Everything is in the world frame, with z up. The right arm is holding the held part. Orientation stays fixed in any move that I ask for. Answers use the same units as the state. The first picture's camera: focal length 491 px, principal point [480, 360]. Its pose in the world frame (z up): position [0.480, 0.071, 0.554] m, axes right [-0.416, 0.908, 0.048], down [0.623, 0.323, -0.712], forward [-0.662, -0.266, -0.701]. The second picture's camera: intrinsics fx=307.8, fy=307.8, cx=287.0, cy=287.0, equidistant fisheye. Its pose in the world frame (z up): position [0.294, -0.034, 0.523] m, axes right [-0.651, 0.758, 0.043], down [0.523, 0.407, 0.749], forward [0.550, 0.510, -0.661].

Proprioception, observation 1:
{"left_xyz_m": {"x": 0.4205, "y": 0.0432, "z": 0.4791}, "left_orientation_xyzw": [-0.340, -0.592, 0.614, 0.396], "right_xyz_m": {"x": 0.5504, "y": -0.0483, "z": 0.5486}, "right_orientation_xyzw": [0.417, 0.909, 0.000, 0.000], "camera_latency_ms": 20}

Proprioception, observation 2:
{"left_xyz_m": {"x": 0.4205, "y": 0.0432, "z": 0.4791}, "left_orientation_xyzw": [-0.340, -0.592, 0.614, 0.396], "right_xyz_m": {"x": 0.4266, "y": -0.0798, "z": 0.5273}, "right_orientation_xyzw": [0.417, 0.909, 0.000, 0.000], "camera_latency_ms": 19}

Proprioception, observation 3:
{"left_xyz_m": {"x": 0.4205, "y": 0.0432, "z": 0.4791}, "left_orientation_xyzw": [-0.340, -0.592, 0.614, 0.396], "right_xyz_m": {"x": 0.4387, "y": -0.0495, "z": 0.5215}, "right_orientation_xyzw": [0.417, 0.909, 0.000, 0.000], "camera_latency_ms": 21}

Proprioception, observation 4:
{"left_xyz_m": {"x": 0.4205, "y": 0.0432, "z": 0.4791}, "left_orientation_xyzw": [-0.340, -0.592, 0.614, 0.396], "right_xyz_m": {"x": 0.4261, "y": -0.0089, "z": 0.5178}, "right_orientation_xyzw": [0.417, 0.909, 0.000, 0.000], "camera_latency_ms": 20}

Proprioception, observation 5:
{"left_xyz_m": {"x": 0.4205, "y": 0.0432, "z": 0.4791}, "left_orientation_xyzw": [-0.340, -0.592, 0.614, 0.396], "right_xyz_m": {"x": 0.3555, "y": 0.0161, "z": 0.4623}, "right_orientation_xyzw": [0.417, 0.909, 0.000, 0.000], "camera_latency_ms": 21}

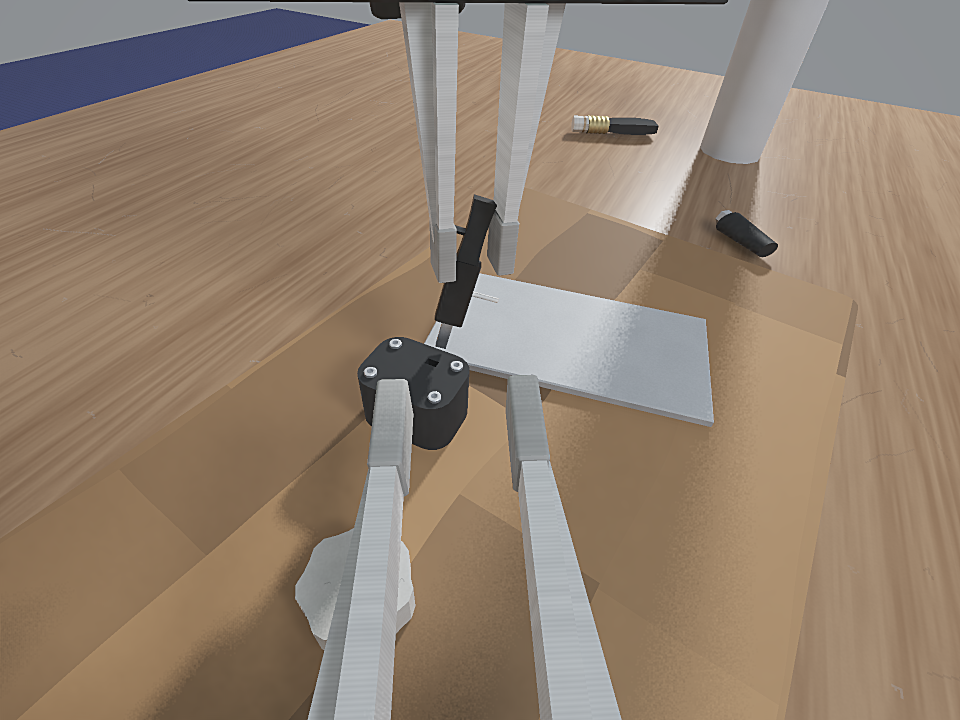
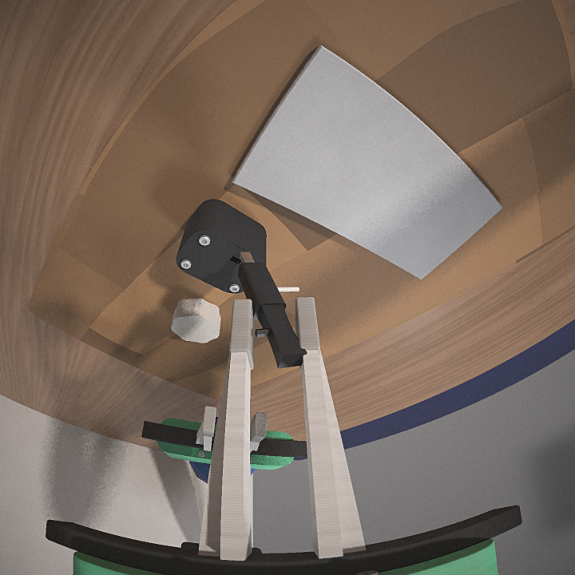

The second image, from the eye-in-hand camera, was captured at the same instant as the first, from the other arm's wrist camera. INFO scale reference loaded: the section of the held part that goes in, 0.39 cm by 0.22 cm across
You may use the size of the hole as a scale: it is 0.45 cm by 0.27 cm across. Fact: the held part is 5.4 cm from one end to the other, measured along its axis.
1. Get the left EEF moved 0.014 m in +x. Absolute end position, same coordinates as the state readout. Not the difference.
{"x": 0.4345, "y": 0.0432, "z": 0.4791}

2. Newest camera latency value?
21 ms
